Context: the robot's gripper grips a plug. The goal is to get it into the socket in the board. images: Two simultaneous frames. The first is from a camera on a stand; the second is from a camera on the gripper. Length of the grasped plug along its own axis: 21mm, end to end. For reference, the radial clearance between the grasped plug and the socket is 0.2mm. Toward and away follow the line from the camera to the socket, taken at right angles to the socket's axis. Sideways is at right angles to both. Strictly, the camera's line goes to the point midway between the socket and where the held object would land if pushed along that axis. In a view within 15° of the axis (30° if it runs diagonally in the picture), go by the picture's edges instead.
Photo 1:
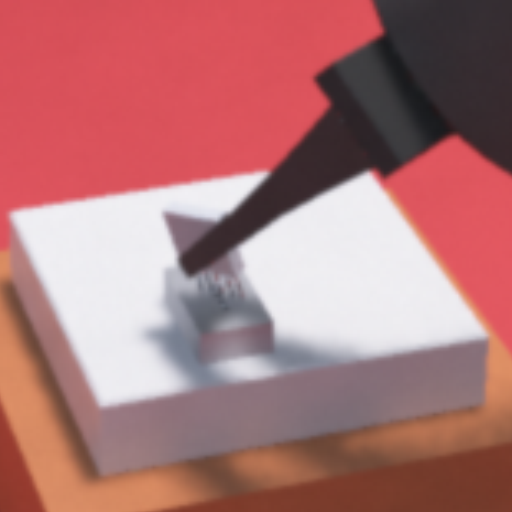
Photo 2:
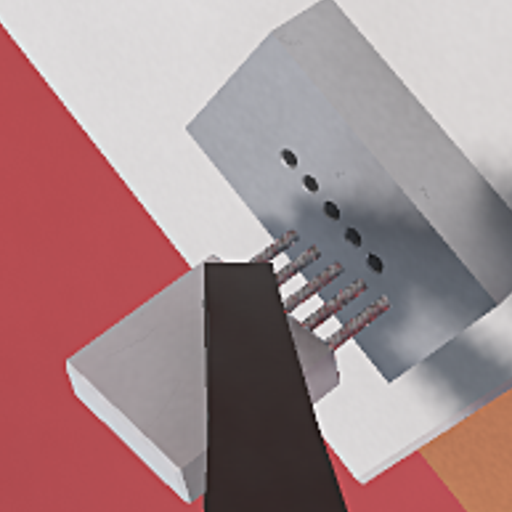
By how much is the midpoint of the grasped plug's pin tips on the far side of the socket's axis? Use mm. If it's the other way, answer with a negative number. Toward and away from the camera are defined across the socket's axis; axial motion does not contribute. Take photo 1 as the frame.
-3.5
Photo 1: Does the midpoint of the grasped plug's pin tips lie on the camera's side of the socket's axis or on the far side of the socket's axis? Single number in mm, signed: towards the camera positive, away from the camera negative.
3.5
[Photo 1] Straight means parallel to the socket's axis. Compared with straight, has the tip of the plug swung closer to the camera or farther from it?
farther
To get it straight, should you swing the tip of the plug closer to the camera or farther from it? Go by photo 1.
closer
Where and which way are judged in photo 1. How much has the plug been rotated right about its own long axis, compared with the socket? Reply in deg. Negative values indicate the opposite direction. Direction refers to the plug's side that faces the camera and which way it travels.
37
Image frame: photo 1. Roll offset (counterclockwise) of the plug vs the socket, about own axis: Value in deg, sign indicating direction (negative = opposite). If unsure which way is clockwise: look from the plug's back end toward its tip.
37
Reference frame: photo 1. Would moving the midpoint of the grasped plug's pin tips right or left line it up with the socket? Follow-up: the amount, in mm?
Left, 0.8 mm
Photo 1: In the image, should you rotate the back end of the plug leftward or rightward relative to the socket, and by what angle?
Rightward, 16°
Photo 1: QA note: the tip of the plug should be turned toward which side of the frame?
Left
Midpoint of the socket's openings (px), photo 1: (217, 294)
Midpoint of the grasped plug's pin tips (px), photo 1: (222, 292)
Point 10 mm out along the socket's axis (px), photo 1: (218, 251)
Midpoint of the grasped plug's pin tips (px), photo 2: (339, 267)
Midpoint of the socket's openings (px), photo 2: (330, 210)
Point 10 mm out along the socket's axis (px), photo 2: (247, 274)
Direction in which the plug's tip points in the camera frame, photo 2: [0.78, -0.47, 0.42]
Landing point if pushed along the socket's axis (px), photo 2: (359, 250)
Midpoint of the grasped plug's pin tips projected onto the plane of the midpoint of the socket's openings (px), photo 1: (222, 303)
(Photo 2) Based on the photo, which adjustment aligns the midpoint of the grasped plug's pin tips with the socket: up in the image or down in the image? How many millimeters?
Up, 3.6 mm
